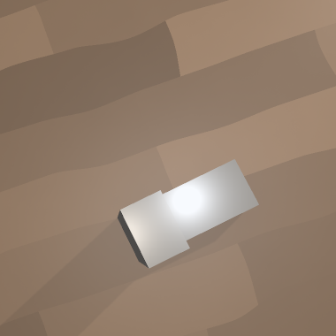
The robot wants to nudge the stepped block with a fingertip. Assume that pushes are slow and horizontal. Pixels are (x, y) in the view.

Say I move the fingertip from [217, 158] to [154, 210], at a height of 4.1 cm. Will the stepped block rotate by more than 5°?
Yes.
